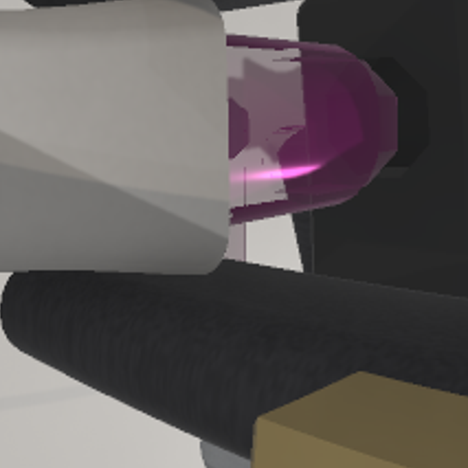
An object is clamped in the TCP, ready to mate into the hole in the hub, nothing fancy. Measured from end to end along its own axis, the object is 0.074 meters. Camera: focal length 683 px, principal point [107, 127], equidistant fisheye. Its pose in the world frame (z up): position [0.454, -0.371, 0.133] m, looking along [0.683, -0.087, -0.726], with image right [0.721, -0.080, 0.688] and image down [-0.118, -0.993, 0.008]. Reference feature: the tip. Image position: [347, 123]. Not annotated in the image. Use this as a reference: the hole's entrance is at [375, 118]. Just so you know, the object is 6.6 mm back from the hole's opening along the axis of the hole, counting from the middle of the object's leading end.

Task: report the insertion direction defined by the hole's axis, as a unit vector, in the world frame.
[0.99, 0.00, 0.10]
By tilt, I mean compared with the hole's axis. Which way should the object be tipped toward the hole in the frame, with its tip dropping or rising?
rising
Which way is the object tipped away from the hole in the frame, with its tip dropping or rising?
dropping
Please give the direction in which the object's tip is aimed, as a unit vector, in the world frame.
[0.99, -0.09, 0.11]
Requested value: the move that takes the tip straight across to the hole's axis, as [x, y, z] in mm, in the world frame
[0.0, -0.1, 0.1]
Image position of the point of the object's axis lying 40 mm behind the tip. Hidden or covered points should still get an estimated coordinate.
[65, 135]
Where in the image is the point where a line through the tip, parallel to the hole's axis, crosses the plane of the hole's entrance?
[374, 117]
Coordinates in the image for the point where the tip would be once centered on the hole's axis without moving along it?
[348, 124]
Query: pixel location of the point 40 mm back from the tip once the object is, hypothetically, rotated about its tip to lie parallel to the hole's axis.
[68, 180]
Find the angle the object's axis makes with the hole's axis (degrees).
5 deg
